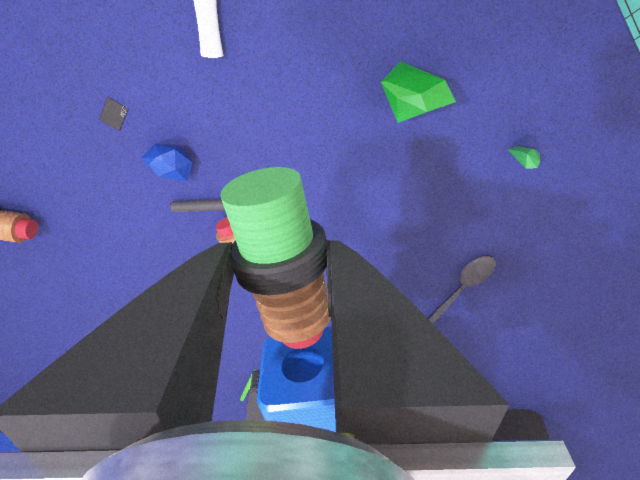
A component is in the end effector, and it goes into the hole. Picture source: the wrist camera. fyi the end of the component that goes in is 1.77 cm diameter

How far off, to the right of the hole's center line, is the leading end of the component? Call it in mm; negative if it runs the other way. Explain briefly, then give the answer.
Tip at (302, 331), hole at (302, 363)
Gap along the axis ≈ 19.5 mm
Pushed straight in, it lands at (310, 362)
Its miss has a component of 8.4 px to the right
Scale that way ≈ 2.39 px/mm
Offset = 8.4 / 2.39 = 3.5 mm
Answer: 3.5
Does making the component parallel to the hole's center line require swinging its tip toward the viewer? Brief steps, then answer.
Tip at (302, 331)
50 mm back along its center line: (272, 225)
If it were straight, that would be at (272, 228)
The difference has a component of 3.3 px away from the viewer
At about 1.65 px/mm, that's 3.3 / 1.65 = 2.0 mm
Its rear end leans asin(2.0 / 50) = 2° that way, so its tip points toward the viewer
Answer: no
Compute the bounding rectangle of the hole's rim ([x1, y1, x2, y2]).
[281, 346, 323, 382]
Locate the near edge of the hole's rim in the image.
(307, 381)
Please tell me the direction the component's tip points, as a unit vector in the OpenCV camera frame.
[0.17, 0.82, 0.55]
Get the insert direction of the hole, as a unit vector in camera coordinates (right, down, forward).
[0.17, 0.80, 0.58]
